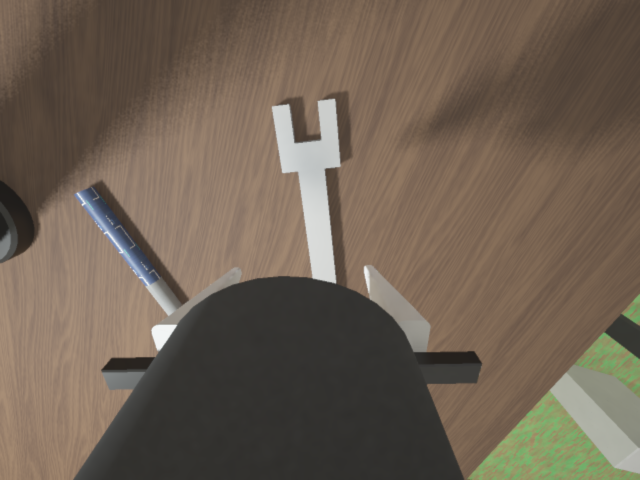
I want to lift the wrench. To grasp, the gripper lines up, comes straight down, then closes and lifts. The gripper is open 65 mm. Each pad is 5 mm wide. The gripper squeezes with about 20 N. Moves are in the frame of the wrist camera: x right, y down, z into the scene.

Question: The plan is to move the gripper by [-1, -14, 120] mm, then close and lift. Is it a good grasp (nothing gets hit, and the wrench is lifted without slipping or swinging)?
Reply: Yes

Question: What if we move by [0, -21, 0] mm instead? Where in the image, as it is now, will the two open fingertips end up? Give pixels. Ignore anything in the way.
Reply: [241, 231] and [364, 228]

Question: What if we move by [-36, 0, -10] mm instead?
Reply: [162, 273] and [293, 270]

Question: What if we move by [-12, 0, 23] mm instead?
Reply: [232, 267] and [339, 265]

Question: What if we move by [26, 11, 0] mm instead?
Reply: [291, 292] and [414, 289]
